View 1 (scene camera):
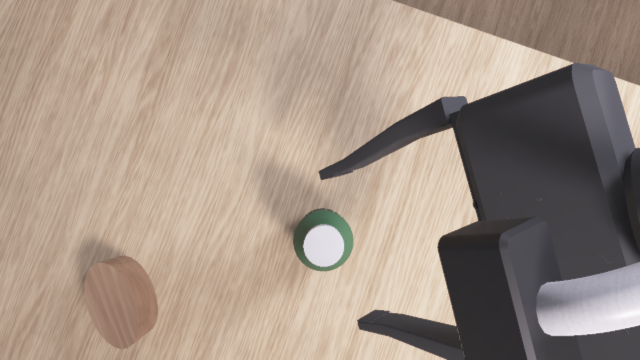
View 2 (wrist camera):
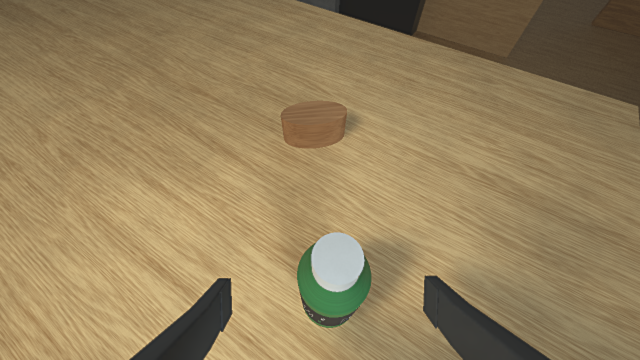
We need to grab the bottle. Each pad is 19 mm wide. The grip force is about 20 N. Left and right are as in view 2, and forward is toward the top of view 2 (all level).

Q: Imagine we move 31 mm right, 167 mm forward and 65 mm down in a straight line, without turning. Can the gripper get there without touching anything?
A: Yes.
